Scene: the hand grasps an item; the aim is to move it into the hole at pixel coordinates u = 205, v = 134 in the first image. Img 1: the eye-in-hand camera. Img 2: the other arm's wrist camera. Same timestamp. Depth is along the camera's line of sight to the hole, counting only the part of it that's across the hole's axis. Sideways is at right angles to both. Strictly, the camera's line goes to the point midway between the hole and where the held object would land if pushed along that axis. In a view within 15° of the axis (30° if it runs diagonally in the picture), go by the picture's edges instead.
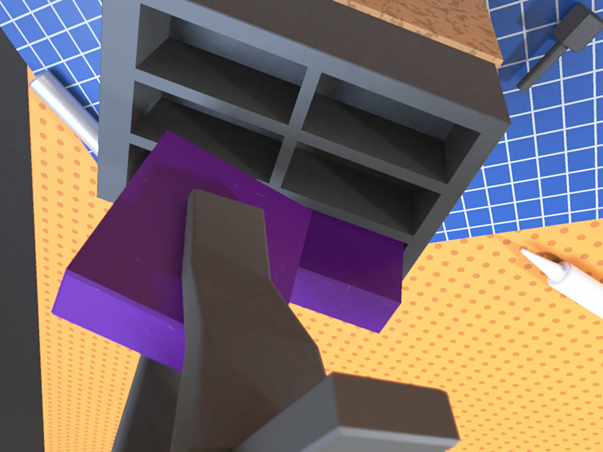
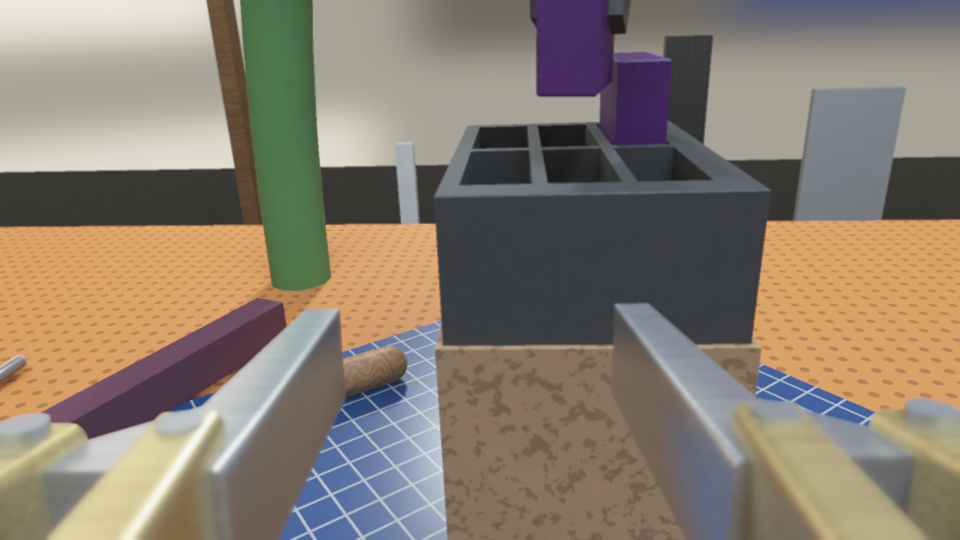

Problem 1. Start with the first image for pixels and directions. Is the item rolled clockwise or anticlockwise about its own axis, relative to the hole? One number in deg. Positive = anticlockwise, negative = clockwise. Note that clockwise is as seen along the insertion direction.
-13
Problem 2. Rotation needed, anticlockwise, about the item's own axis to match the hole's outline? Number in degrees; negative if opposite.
13
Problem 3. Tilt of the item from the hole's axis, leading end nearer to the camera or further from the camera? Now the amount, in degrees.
0°
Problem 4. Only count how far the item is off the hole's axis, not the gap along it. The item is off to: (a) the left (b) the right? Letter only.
b
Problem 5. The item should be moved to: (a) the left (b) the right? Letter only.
a
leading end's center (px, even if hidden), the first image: [230, 189]
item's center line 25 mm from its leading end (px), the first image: [202, 251]
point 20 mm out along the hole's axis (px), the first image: [181, 171]
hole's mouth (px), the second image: [577, 163]
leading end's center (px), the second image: [577, 89]
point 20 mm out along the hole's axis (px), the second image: [578, 91]
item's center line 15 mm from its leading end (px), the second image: [579, 35]
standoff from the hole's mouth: 19 mm
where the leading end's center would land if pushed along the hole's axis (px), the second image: [576, 154]
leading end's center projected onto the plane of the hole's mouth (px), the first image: [248, 153]
